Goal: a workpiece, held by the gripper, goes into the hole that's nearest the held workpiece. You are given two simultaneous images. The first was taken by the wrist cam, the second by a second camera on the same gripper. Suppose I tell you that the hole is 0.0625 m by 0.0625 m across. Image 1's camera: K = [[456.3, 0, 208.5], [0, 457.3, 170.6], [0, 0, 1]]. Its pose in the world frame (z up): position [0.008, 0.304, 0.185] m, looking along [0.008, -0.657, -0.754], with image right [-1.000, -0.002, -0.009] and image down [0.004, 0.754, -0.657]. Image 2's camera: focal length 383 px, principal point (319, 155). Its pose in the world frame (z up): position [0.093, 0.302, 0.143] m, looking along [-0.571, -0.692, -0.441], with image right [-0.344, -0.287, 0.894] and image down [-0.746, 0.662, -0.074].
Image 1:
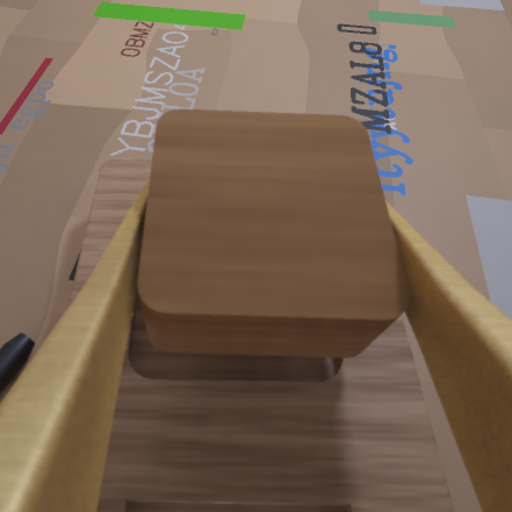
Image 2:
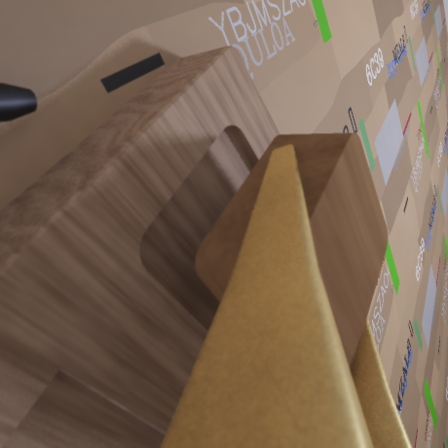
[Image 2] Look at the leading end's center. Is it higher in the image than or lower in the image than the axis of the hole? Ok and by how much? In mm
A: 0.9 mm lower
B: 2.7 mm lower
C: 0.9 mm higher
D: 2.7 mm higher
B
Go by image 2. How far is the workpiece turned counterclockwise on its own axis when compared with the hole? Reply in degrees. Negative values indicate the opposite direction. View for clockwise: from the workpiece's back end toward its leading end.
0
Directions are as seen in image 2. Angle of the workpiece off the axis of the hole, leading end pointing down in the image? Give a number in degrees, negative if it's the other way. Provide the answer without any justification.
-5
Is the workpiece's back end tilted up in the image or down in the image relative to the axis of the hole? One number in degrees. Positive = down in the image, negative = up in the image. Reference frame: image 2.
+5
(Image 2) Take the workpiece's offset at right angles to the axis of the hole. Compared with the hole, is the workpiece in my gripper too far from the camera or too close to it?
It's too far from the camera.
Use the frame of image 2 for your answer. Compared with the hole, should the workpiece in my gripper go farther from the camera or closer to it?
It should go closer to the camera.
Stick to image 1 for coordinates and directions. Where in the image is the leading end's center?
(254, 252)
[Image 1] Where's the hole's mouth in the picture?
(233, 278)
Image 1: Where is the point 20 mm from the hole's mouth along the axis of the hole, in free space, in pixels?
(235, 245)
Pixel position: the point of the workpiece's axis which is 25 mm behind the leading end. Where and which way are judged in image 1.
(265, 207)
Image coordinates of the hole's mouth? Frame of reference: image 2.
(235, 234)
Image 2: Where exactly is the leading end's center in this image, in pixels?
(276, 242)
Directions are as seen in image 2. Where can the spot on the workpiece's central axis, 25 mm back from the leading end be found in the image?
(339, 251)
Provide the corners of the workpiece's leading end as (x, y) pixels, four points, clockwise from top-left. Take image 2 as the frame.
(281, 126), (328, 230), (271, 362), (187, 263)
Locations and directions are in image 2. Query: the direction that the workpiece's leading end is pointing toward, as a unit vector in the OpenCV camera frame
[-0.89, -0.01, 0.46]
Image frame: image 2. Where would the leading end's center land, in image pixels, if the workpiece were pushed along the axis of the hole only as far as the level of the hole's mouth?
(243, 241)
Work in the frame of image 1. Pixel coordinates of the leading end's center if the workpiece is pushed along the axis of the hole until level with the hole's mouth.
(251, 276)
